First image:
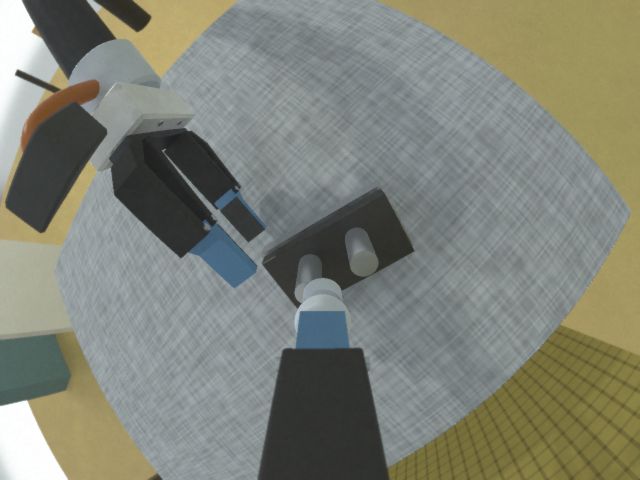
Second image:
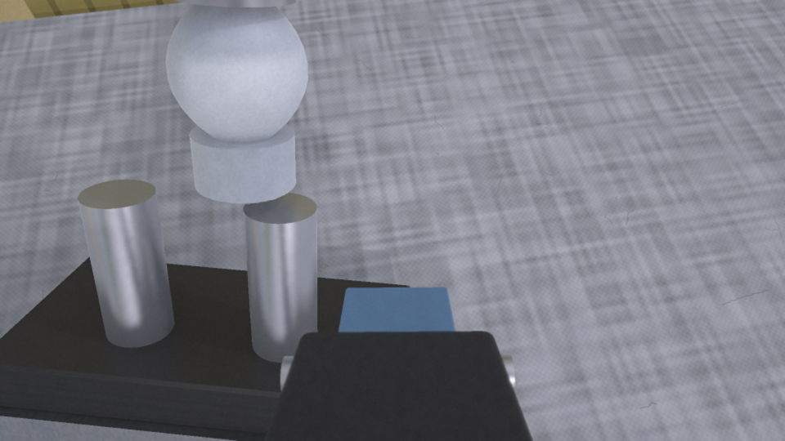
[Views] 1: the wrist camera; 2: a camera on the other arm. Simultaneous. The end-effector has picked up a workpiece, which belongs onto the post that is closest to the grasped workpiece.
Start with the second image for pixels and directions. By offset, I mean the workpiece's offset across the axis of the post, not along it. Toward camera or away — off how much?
5 mm away from the camera.
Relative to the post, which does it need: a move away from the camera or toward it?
toward
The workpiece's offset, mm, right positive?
-8 mm
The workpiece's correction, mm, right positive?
8 mm
